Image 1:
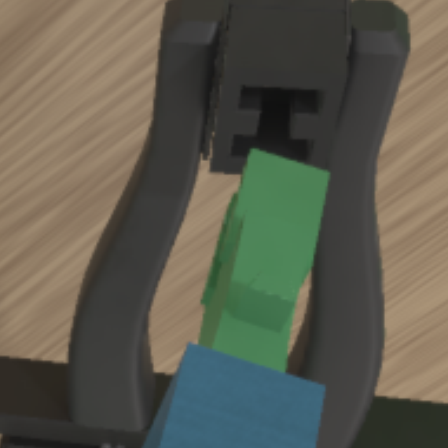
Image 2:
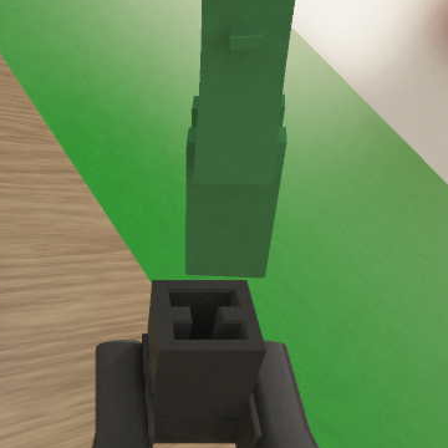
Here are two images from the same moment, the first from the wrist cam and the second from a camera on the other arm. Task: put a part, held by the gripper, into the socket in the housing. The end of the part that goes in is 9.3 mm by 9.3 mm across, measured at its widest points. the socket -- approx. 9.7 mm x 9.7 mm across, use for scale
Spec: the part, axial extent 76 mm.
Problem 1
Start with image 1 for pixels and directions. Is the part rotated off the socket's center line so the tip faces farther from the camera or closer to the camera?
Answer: closer
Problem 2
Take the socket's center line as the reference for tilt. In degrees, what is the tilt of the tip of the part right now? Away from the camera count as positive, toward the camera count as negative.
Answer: -1.7°
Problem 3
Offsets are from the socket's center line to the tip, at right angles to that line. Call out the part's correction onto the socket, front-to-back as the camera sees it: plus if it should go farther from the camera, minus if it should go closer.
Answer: -1.5 mm
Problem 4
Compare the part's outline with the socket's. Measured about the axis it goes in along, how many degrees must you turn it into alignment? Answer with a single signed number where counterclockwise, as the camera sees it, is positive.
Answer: +10.8 degrees
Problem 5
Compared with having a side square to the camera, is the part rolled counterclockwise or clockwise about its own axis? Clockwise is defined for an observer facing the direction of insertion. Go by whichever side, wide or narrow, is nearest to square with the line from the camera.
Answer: clockwise
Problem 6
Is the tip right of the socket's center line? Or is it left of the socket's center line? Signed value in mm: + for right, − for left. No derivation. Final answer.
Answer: 0.4
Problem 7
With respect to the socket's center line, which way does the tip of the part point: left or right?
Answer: right
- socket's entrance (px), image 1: (274, 126)
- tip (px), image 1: (276, 190)
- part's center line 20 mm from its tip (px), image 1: (250, 301)
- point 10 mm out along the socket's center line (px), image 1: (273, 170)
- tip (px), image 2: (226, 252)
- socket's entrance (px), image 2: (205, 313)
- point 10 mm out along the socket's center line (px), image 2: (216, 257)
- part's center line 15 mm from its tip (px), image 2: (235, 141)
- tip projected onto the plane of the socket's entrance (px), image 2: (211, 320)
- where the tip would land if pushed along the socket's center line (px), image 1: (278, 136)
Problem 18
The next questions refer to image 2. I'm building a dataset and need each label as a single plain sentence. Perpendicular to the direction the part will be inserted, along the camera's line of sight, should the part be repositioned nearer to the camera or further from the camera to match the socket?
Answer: It should be repositioned further from the camera.
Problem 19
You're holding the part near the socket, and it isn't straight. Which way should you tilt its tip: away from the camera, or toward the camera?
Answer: toward
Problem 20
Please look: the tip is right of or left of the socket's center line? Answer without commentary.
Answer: right
